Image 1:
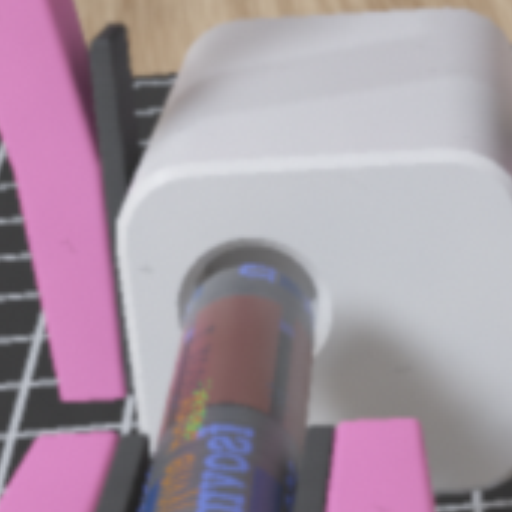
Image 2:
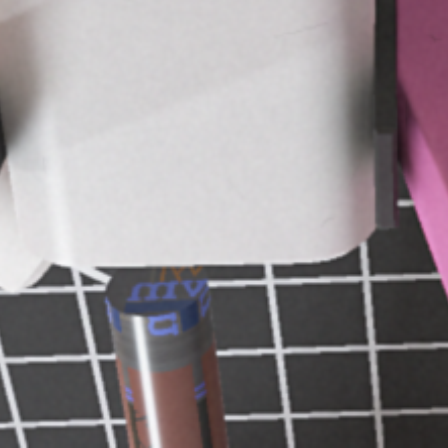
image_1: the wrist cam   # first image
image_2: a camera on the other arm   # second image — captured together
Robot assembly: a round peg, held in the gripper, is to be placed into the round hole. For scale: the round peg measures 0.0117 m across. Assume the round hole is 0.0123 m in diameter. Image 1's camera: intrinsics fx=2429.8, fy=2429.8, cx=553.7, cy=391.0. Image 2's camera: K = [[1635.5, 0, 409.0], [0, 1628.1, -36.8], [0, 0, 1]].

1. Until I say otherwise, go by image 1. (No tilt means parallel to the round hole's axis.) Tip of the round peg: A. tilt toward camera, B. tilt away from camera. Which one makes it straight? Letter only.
A
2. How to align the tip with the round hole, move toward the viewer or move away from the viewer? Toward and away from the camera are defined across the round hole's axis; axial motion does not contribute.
away
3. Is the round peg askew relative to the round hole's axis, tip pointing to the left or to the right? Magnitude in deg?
1° left
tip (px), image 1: (250, 326)
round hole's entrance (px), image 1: (254, 310)
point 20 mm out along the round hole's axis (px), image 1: (235, 391)
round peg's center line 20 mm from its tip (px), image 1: (237, 409)
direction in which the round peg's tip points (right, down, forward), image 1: [-0.06, -0.37, 0.93]
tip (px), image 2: (156, 284)
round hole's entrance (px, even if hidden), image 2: (143, 190)
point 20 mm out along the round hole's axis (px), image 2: (158, 327)
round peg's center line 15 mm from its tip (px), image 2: (170, 385)
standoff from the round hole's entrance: 11.4 mm
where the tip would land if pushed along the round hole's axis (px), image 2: (147, 204)
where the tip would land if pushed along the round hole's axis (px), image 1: (260, 283)
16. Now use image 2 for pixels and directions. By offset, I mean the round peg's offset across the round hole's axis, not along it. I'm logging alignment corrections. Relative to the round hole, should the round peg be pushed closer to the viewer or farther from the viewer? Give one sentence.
It should be pushed farther from the viewer.
